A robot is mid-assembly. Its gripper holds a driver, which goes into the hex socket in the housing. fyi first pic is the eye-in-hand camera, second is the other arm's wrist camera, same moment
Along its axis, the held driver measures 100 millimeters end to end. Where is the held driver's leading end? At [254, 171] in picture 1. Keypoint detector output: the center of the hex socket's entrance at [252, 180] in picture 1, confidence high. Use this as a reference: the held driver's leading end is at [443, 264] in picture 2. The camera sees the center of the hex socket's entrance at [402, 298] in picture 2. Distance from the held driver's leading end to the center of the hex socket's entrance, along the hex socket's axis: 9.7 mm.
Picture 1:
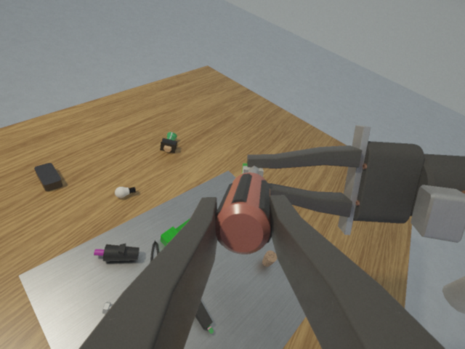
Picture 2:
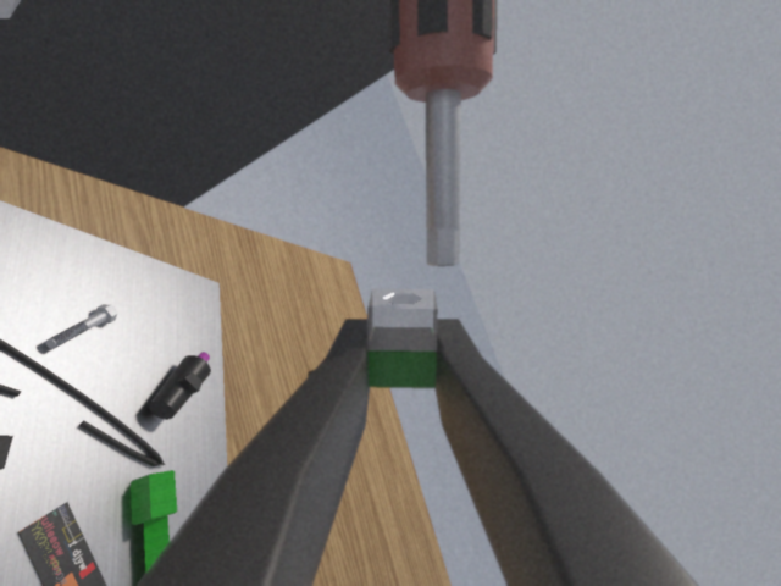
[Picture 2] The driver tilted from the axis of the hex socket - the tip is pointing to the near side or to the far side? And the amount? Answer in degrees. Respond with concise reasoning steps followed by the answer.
Tip at [443, 264]
50 mm back along its center line: [443, 70]
If it were straight, that would be at [450, 63]
The difference has a component of 5.0 px to the far side
At about 0.79 px/mm, that's 5.0 / 0.79 = 6.3 mm
Its back end leans asin(6.3 / 50) = 7° that way, so its tip points to the near side
=> near side, 7°
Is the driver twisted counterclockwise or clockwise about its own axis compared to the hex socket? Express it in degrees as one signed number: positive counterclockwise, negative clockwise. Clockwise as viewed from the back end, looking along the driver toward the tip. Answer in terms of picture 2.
6
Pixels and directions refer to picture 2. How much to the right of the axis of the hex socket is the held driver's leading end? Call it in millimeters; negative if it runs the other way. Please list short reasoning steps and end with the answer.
Tip at [443, 264], hex socket at [402, 298]
Gap along the axis ≈ 9.7 mm
Pushed straight in, it lands at [442, 298]
Its miss has a component of 39.1 px right
Scale that way ≈ 3.56 px/mm
Offset = 39.1 / 3.56 = 11.0 mm
=> 11.0
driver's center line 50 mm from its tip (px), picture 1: [249, 192]
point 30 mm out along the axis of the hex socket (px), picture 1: [255, 192]
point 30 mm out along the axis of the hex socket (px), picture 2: [403, 189]
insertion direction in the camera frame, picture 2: [0.00, 0.96, 0.29]
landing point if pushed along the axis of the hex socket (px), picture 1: [253, 168]
